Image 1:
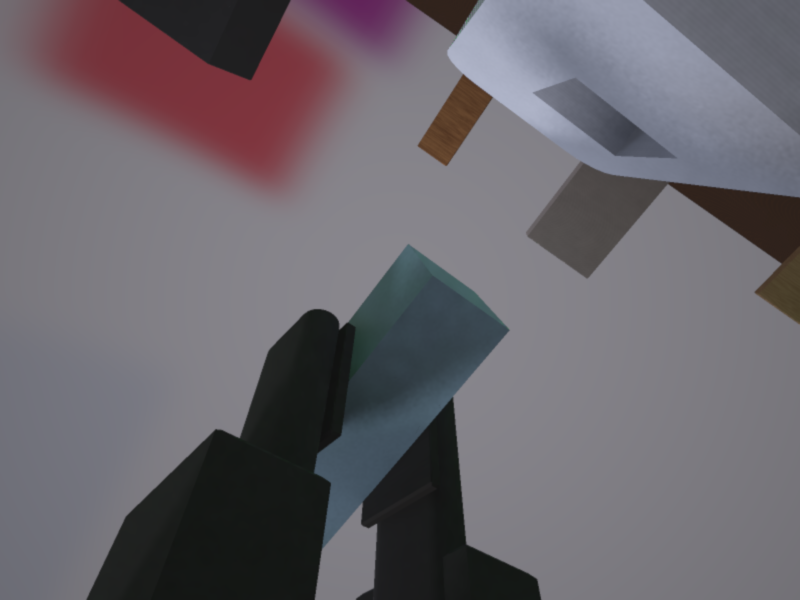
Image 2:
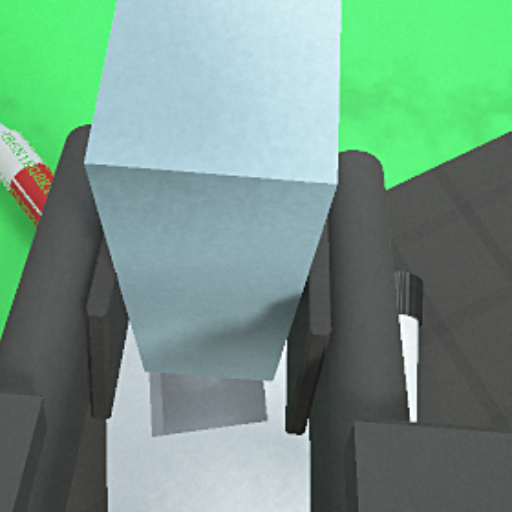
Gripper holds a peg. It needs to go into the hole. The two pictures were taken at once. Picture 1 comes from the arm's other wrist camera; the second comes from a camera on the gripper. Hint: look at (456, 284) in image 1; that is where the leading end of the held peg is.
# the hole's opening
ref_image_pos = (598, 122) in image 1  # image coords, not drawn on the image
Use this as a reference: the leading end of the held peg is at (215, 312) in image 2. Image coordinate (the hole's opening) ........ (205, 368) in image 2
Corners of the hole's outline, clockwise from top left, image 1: (532, 92), (575, 77), (677, 158), (615, 156)
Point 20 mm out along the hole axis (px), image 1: (533, 212)
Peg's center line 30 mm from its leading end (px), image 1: (369, 392)
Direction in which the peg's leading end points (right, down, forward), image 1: [0.60, -0.77, -0.20]
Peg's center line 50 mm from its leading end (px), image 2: (219, 187)
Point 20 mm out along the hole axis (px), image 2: (197, 343)
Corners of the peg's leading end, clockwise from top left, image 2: (161, 247), (280, 257), (273, 381), (144, 371)
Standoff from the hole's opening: 40.4 mm
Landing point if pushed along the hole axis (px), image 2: (228, 369)
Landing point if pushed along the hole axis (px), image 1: (581, 107)

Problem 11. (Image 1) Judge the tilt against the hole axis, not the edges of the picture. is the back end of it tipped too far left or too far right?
left

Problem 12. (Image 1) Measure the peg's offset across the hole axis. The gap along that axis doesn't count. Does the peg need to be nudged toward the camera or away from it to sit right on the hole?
Away from it

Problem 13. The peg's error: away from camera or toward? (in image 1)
Toward the camera.

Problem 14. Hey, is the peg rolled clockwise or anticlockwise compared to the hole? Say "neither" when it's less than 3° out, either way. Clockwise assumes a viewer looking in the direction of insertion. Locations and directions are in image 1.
Clockwise

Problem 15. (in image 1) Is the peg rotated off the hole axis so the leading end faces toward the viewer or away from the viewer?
Away

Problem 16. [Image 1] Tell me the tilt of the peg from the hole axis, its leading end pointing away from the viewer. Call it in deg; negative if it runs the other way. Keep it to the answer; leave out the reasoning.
2.4

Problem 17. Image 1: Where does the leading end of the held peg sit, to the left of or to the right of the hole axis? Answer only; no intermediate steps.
Left

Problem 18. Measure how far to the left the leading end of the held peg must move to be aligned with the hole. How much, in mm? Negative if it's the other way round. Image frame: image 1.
-4.1
